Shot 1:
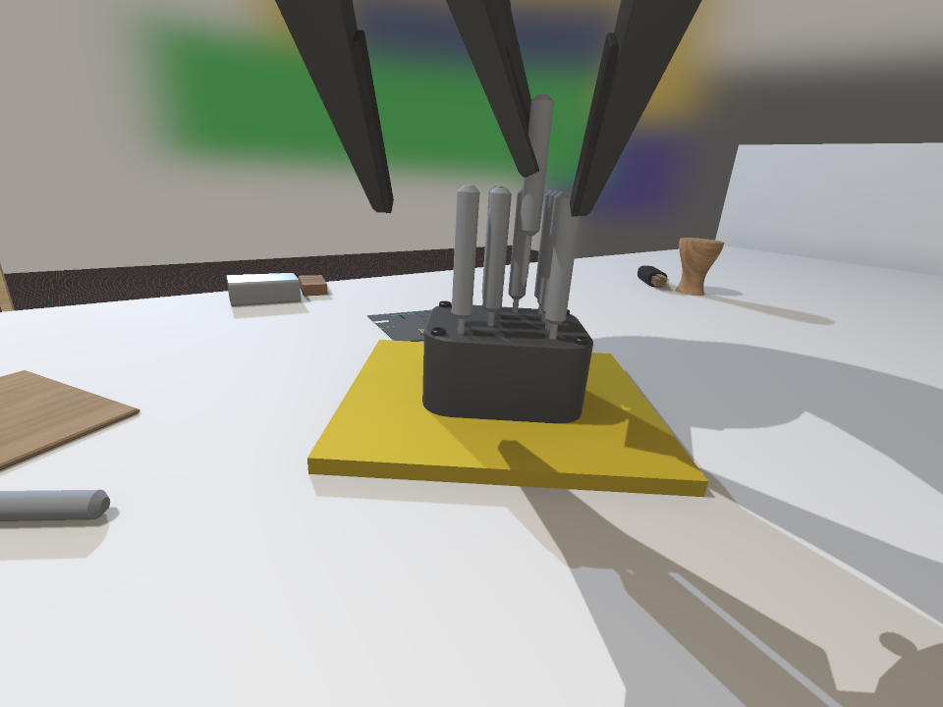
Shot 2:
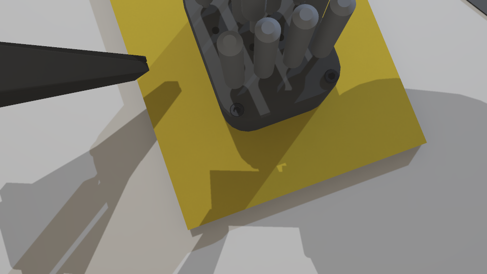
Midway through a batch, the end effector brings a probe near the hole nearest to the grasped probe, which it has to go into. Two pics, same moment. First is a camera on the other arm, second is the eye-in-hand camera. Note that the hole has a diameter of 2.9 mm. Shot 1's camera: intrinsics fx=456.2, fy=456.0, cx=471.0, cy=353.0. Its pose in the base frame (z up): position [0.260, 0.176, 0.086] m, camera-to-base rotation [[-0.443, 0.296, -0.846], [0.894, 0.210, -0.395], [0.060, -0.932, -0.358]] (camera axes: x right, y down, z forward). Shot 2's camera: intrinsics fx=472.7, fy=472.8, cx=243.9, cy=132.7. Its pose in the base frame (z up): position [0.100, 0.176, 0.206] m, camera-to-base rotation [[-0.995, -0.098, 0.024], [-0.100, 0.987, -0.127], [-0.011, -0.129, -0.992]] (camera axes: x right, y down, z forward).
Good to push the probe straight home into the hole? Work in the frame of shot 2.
Yes. It's lined up and straight, so slide it straight in.
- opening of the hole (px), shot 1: (519, 326)
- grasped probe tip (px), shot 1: (523, 286)
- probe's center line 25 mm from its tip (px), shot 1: (530, 215)
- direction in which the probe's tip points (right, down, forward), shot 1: [-0.06, 0.93, 0.36]
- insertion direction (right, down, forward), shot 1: [-0.06, 0.93, 0.36]
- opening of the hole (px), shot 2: (252, 47)
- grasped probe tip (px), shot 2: (253, 32)
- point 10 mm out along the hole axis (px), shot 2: (253, 38)
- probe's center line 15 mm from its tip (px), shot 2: (253, 16)
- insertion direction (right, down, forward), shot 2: [0.01, 0.13, 0.99]
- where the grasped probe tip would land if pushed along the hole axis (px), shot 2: (252, 47)
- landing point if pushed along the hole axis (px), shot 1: (519, 326)
